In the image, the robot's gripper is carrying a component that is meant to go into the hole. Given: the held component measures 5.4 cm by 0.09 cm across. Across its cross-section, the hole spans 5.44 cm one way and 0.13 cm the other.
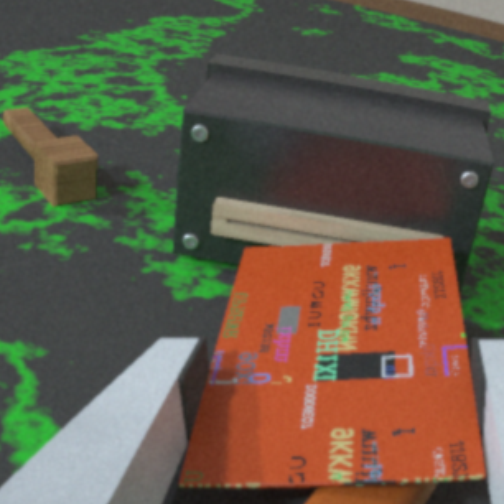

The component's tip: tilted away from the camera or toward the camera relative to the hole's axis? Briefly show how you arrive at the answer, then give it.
If it were straight, the component would be seen about 27° from end-on
It's seen about 29° from end-on
Its tail end leans 29 - 27 = 2° away from the camera, so its tip points toward the camera
=> Toward
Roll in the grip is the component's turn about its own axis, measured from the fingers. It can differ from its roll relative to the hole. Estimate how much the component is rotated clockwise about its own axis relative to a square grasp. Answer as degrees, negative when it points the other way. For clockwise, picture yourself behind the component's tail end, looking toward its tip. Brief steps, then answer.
Across its tip, its midline runs from (250, 248) to (444, 239)
Square in the fingers, that would run from (250, 245) to (444, 242)
So it's rolled about 2° counterclockwise
=> -2
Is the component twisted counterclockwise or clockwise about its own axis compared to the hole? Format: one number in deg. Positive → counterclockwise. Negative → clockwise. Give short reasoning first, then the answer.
Across its tip, its midline runs from (250, 248) to (444, 239)
Matched to the hole, that would run from (250, 228) to (442, 258)
So it's rolled about 13° counterclockwise
=> 13
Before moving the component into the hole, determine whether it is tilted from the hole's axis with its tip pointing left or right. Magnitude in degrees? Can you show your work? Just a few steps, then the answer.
Tip at (346, 243)
50 mm back along its center line: (337, 359)
If it were straight, that would be at (331, 352)
The difference has a component of 7.8 px right
At about 4.81 px/mm, that's 7.8 / 4.81 = 1.6 mm
Its tail end leans asin(1.6 / 50) = 2° that way, so its tip points left
=> Left, 2°
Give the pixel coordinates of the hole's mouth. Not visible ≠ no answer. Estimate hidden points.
(326, 237)
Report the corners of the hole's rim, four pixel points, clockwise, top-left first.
(230, 219), (423, 252), (422, 256), (230, 223)
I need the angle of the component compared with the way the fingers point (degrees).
11°
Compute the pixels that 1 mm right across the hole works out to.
3.8
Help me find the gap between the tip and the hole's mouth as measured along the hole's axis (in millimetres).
3.5 mm
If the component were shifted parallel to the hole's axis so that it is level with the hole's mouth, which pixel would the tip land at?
(347, 237)
